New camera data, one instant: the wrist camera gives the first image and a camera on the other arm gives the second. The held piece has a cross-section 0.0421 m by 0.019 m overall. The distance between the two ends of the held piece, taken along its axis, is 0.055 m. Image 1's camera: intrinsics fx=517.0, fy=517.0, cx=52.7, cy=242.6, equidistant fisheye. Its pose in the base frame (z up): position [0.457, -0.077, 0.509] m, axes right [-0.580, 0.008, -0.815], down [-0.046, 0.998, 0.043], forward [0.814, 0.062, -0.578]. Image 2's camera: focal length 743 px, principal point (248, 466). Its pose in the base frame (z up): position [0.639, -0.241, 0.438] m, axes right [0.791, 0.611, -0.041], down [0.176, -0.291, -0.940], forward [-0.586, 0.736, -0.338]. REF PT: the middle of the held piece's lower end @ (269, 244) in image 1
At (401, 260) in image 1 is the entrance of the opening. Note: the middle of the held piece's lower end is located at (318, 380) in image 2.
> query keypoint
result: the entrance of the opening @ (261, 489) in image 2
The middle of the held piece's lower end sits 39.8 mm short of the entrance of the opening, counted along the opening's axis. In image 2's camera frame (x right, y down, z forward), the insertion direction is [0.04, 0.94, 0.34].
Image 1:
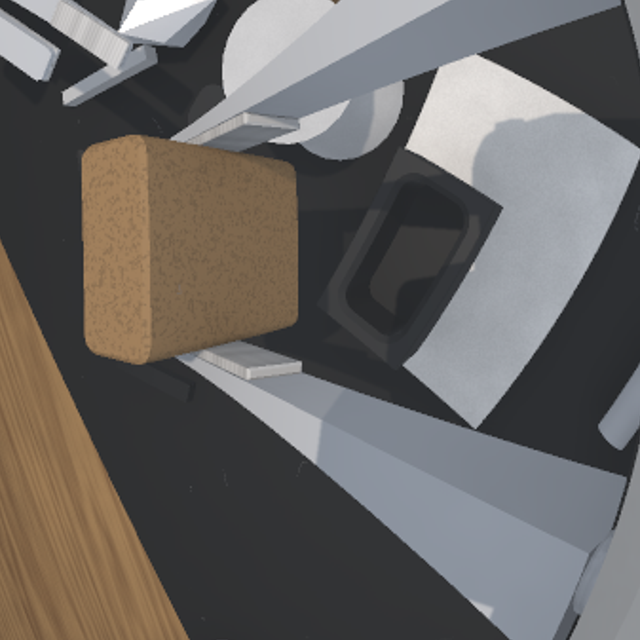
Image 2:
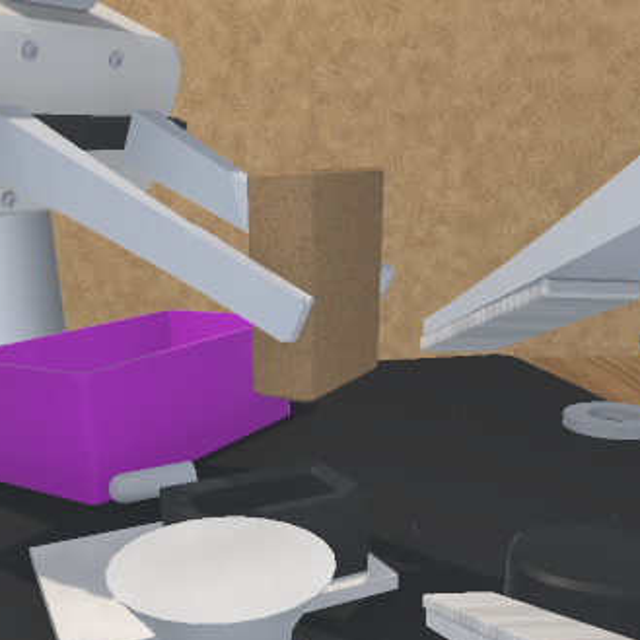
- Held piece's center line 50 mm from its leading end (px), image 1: (129, 249)
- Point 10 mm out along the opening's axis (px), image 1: (392, 262)
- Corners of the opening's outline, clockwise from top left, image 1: (406, 172), (470, 213), (391, 344), (337, 300)
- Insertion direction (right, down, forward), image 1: [0.81, -0.04, 0.58]
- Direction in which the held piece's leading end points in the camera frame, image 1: [0.83, -0.02, 0.55]
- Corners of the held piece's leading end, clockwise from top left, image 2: (253, 394), (326, 361), (377, 367), (309, 402)
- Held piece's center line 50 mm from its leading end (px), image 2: (319, 189)
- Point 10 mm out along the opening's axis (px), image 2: (260, 459)
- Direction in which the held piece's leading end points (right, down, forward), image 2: [0.03, 0.93, 0.37]
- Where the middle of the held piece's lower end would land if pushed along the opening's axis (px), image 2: (319, 511)
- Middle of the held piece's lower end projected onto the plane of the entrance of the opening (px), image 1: (329, 238)

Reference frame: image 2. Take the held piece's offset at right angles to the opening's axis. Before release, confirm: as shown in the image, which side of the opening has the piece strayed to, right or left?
Right

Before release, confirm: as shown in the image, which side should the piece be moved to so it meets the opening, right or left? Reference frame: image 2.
Left

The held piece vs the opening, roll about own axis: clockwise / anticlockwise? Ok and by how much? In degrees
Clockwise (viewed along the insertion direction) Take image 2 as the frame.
Anticlockwise, 33°

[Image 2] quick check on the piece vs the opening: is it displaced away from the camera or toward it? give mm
toward the camera, 19.0 mm

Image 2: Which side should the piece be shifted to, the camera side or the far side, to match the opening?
The far side, 19.0 mm.

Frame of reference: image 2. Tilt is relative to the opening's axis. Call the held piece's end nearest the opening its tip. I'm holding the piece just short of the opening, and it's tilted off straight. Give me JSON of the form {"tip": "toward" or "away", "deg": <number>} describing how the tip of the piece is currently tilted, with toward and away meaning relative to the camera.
{"tip": "away", "deg": 2}

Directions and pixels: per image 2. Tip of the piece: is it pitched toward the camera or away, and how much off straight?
Away, 2°
